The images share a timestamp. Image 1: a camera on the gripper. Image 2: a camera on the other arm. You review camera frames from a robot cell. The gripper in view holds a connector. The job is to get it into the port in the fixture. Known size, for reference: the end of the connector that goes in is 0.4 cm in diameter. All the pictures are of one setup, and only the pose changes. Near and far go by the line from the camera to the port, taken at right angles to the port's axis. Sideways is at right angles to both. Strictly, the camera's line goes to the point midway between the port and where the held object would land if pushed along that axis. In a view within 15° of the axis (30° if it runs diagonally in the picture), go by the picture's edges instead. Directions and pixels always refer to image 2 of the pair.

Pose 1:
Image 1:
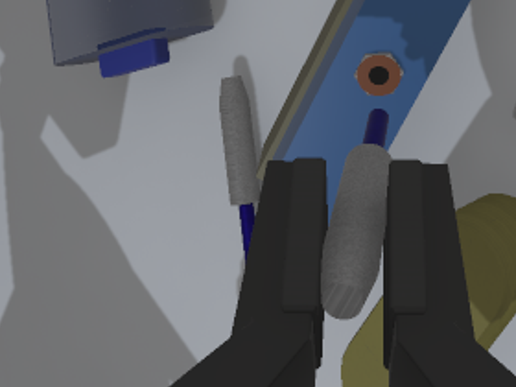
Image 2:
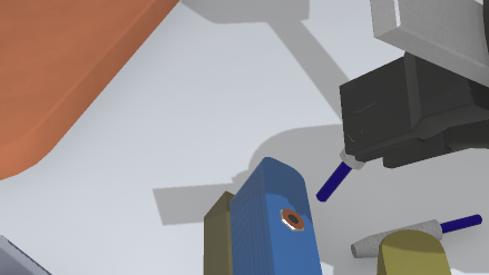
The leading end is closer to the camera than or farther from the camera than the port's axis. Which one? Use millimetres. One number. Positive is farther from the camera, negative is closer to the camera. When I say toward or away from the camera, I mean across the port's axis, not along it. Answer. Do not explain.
-1.2
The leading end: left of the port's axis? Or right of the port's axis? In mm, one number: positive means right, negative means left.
2.4
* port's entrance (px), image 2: [293, 218]
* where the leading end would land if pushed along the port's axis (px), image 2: [297, 224]
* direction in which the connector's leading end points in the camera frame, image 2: [-0.46, 0.67, 0.58]

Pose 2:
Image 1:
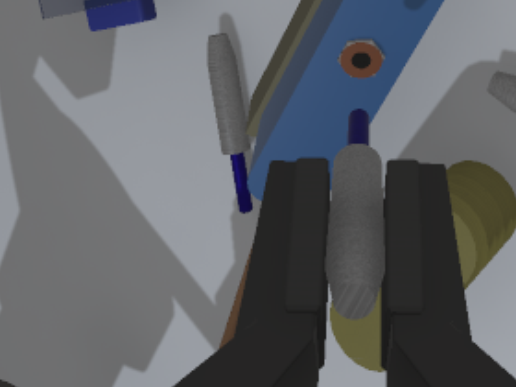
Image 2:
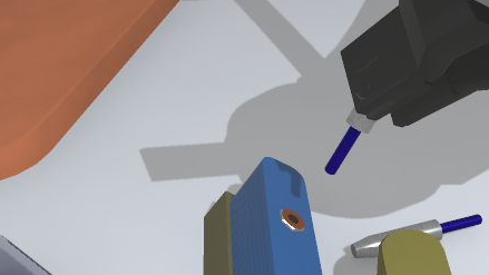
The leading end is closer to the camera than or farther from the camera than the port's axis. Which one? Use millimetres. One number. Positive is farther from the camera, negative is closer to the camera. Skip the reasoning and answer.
0.5
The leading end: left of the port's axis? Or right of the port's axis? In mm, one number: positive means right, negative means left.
-1.0
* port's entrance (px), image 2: [293, 218]
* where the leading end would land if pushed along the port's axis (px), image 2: [291, 216]
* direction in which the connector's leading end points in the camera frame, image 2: [-0.44, 0.79, 0.43]
